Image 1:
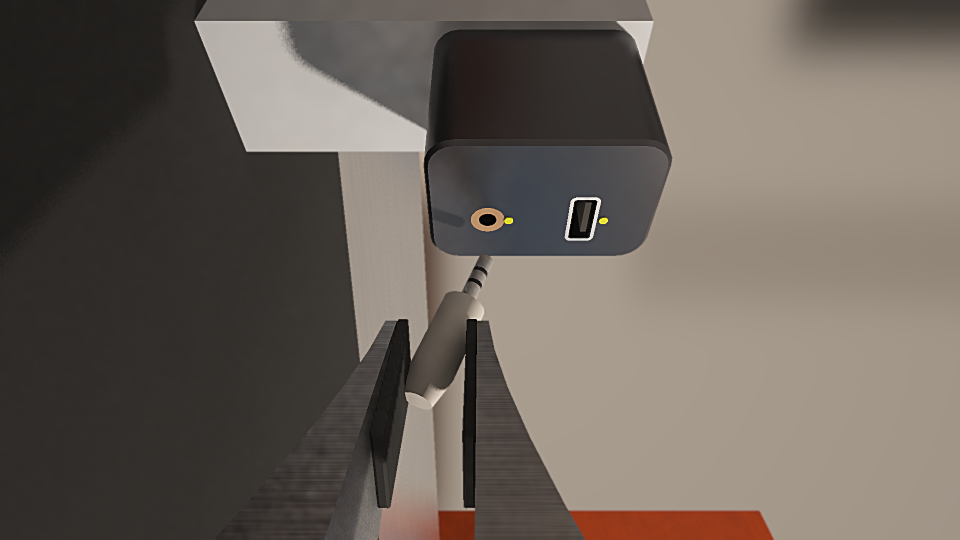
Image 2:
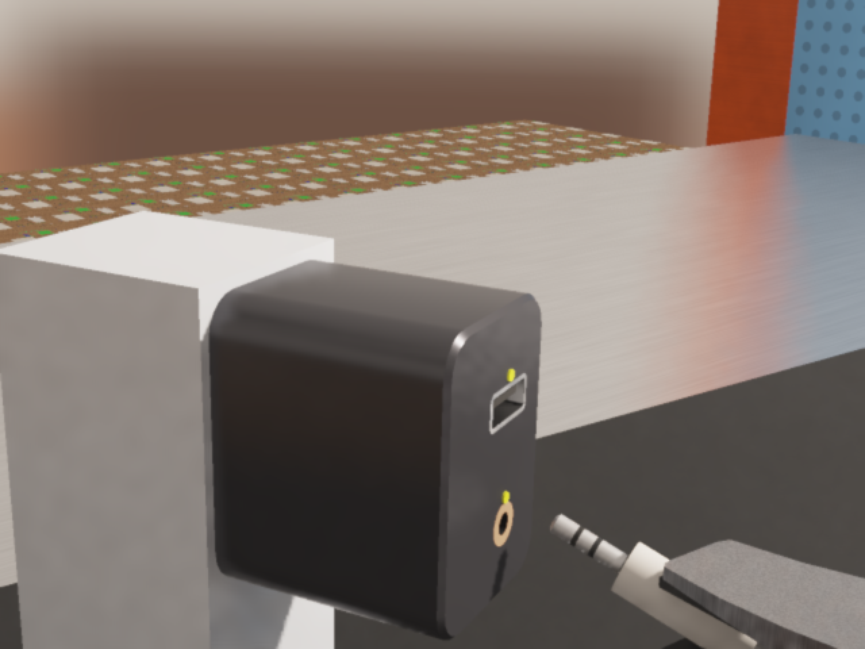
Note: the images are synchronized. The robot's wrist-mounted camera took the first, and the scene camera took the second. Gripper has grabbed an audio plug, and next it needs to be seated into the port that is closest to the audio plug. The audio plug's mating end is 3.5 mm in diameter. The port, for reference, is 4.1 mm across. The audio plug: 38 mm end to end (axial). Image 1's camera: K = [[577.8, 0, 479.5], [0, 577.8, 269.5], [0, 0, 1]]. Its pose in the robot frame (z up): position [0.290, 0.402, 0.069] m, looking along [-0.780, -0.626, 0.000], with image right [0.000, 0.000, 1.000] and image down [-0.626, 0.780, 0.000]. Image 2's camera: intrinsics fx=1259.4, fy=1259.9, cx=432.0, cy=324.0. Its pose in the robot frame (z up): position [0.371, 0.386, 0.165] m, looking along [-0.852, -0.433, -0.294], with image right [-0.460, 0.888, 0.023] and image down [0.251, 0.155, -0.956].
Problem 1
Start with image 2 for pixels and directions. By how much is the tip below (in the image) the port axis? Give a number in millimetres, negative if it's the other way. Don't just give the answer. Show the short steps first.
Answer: Tip at (553, 521), port at (503, 523)
Gap along the axis ≈ 7.0 mm
Pushed straight in, it lands at (515, 512)
Its miss has a component of 13.6 px up in the image
Scale that way ≈ 5.93 px/mm
Offset = 13.6 / 5.93 = 2.3 mm
Answer: -2.3
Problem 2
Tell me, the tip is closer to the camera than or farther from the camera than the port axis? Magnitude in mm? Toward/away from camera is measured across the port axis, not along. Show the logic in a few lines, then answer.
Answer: Image 2: tip at (553, 521), port at (503, 523)
Image 1: tip at (487, 258), port at (487, 219)
Let g be the gap along the axis, d the offset away from image 2's camera, and s the offset downward in image 2
s ≈ -2.3 mm
In image 2 it looks 8.2 mm out along the axis: 0.94 g + 0.35 d = 8.2
In image 1 it looks -0.2 mm across the axis (right is positive): -0.48 d - 0.88 s = -0.2
Solving: g = 7.0 mm, d = 4.6 mm
Answer: Farther, 4.6 mm
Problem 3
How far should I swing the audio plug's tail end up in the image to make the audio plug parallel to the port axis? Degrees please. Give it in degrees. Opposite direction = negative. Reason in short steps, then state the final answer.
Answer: Tip at (553, 521)
30 mm back along its center line: (711, 619)
If it were straight, that would be at (728, 563)
The difference has a component of 58.8 px down in the image
At about 6.29 px/mm, that's 58.8 / 6.29 = 9.3 mm
Its tail end leans asin(9.3 / 30) = 18° that way, so its tip points up in the image
Answer: 18
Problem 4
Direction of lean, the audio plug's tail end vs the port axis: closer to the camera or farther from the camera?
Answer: Farther
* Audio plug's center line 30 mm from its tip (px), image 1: (433, 367)
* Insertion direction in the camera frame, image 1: [0.00, -0.78, 0.63]
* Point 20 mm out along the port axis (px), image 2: (616, 551)
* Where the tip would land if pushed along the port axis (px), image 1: (486, 235)
